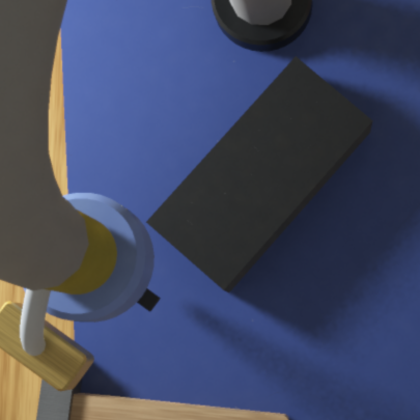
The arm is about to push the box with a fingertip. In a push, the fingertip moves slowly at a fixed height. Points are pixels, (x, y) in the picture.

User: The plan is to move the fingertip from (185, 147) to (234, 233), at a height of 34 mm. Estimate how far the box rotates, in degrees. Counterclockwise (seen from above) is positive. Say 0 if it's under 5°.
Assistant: 34
